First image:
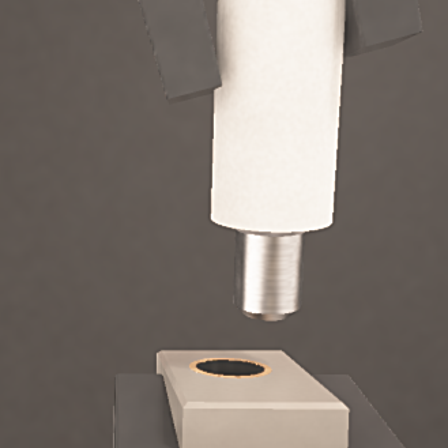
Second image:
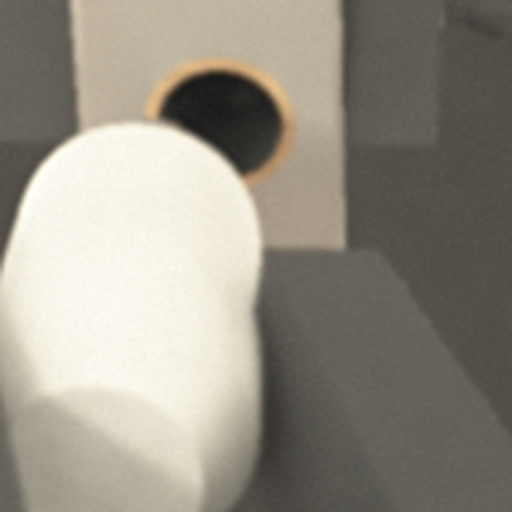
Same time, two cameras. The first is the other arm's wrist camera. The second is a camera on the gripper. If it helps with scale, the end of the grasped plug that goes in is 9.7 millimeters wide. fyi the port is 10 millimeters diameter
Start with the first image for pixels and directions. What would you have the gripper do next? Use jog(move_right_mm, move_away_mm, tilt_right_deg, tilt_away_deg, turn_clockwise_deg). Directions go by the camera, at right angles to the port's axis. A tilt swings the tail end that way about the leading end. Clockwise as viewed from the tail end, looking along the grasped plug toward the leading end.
jog(-5.0, -1.3, -1, 8, 0)
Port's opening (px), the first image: [230, 367]
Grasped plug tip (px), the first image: [266, 313]
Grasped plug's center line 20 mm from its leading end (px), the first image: [272, 177]
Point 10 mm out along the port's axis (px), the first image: [231, 300]
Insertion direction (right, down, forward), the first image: [0.00, 1.00, 0.10]
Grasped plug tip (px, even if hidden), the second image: [148, 172]
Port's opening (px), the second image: [219, 125]
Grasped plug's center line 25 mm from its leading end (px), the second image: [128, 296]
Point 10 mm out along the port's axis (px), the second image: [215, 182]
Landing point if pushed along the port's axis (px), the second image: [154, 126]
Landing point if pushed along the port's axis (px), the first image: [264, 367]
